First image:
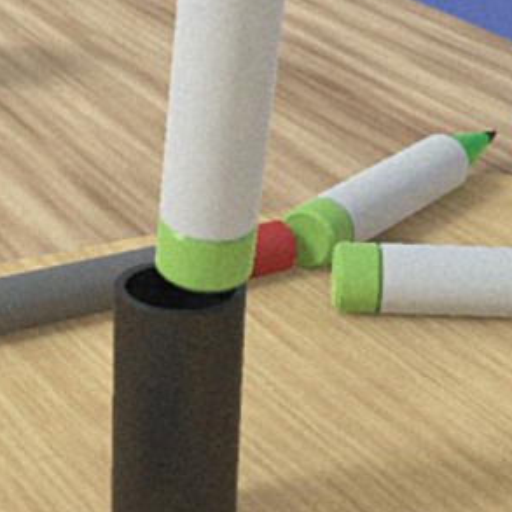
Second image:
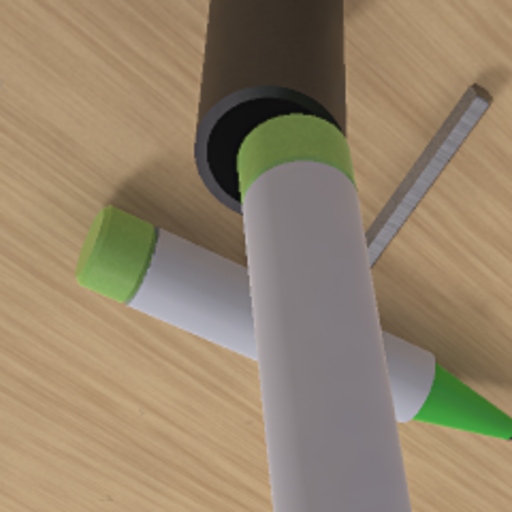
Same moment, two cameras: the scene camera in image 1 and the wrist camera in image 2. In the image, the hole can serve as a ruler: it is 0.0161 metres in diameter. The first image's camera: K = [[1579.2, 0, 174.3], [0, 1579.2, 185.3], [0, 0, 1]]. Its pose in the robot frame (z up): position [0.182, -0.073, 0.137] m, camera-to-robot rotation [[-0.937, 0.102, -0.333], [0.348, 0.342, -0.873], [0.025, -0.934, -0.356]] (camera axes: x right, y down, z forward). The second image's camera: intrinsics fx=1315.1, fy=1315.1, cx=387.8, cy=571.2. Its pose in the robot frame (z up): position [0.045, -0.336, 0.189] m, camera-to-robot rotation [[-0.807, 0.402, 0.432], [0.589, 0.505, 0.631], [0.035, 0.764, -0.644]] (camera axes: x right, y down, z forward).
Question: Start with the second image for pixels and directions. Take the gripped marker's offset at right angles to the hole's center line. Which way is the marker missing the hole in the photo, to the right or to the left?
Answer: It's missing it to the right.
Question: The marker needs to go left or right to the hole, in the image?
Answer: Left
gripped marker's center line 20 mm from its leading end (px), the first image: (216, 147)
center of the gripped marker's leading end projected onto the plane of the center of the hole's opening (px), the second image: (294, 144)
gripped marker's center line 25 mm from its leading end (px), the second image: (314, 304)
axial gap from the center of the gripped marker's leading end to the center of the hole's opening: 3 mm
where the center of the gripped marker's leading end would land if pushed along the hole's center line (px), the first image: (202, 285)
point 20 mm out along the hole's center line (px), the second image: (267, 253)
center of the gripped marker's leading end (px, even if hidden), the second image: (293, 156)
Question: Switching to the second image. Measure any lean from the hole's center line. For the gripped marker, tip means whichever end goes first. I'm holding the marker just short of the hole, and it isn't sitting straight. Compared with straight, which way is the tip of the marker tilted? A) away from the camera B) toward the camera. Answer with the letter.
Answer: B
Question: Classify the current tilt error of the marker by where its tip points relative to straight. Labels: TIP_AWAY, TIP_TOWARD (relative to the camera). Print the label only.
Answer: TIP_TOWARD
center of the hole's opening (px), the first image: (180, 286)
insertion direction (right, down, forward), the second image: [-0.04, -0.76, 0.64]
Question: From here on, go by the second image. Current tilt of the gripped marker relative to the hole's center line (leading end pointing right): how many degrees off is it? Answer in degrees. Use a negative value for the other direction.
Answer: -6
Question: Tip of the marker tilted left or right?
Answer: Left
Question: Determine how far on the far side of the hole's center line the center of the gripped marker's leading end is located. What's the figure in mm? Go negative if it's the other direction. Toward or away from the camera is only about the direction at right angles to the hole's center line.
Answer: -2
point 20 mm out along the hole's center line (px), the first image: (183, 155)
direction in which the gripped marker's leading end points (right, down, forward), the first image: [-0.08, 0.86, 0.50]
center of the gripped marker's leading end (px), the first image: (203, 269)
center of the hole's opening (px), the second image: (271, 156)
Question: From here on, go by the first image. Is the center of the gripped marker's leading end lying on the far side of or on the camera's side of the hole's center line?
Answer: far side
